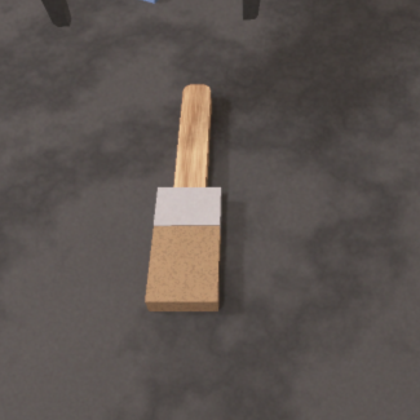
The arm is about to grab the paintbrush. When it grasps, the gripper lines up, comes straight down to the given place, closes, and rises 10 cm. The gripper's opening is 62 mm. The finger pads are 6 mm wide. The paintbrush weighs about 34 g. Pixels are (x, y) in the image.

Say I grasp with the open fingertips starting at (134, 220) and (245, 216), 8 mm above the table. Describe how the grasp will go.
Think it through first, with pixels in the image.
Way in: clear.
The fingers overlap it by 5 mm from their tips.
Width at the pads: 35 mm
Once gripped, the pads press on it head-on.
Weight: about 34 g
Center of mass: (190, 197), 16 mm horizontally from the middle of where it's gripped
The pads can hold that.
Answer: It's held firmly, and lifts cleanly.
